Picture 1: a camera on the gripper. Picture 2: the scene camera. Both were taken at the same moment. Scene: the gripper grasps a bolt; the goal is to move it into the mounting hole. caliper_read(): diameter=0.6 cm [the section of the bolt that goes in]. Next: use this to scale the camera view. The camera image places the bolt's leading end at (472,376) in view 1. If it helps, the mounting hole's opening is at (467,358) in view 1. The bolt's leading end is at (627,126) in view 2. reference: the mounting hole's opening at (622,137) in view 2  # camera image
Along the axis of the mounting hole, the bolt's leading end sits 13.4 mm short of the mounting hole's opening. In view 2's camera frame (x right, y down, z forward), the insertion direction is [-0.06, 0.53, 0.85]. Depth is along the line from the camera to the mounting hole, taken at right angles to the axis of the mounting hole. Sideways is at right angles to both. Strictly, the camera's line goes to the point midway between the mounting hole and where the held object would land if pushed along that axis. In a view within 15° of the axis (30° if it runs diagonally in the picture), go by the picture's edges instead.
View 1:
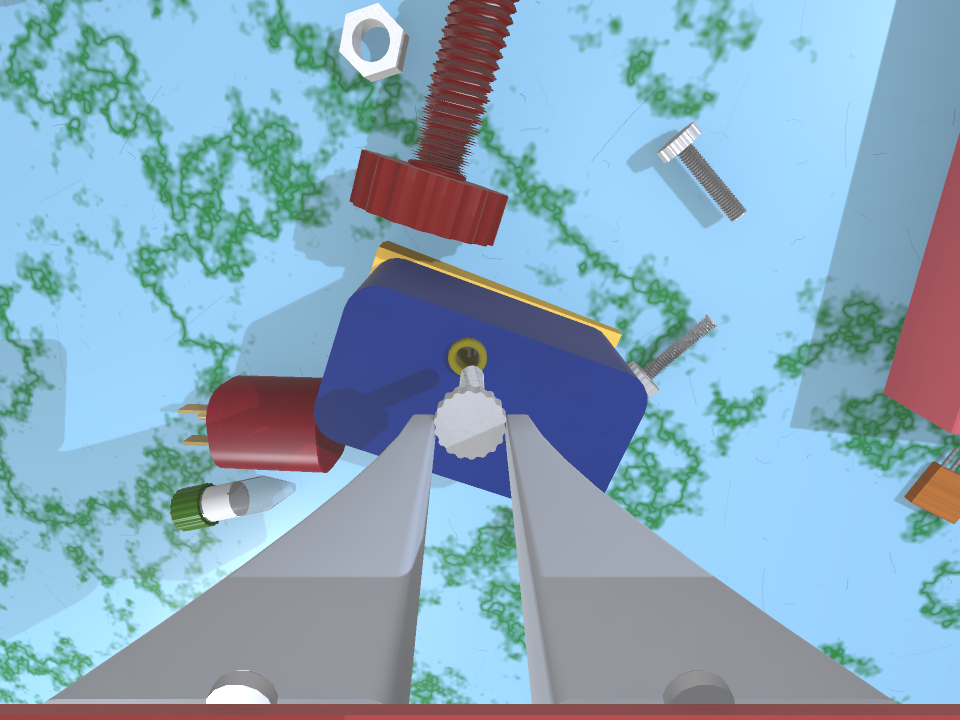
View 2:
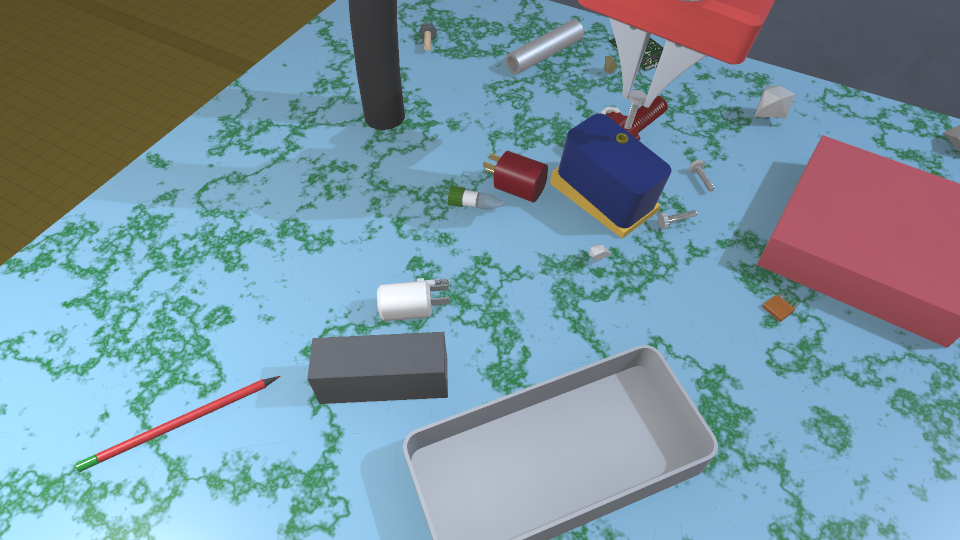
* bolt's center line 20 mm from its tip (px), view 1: (471,402)
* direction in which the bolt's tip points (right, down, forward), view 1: [0.01, -0.26, 0.96]
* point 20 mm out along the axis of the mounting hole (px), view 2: (628,120)
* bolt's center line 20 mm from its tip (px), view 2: (633,108)
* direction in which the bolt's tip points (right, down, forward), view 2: [-0.08, 0.57, 0.82]
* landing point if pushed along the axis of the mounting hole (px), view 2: (623,138)
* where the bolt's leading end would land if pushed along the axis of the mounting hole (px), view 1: (472,359)

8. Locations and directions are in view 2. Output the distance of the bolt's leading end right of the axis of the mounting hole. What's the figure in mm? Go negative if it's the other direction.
1.2

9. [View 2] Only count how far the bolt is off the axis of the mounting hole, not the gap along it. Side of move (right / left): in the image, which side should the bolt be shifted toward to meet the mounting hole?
Left

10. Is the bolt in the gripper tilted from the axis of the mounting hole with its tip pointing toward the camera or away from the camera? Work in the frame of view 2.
toward

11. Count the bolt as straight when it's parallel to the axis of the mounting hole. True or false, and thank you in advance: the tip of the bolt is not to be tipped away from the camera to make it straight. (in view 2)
False

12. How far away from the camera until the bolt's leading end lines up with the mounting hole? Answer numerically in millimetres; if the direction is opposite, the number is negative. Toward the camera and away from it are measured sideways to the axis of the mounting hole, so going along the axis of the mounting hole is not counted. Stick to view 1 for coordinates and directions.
-0.2

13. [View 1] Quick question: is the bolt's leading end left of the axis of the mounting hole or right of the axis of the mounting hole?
right
